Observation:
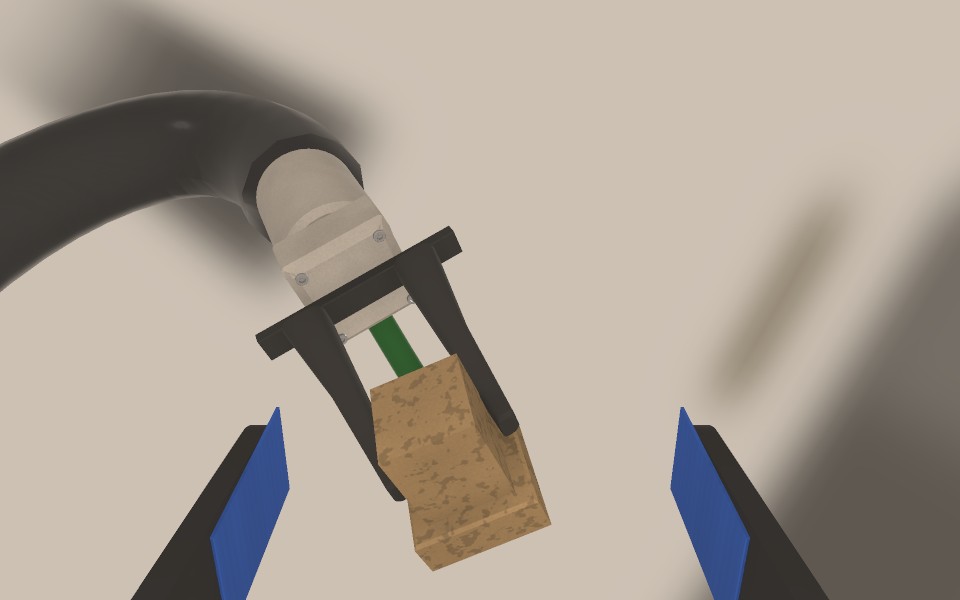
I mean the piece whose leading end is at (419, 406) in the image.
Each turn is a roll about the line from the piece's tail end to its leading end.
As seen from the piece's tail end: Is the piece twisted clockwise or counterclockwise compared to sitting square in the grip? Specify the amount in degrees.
14° counterclockwise

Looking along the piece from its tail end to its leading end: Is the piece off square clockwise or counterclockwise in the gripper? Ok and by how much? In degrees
14° counterclockwise

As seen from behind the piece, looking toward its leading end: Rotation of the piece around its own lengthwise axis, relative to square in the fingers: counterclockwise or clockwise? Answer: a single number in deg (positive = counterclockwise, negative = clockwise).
+14

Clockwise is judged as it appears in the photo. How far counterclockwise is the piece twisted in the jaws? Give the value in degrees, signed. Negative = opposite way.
-14
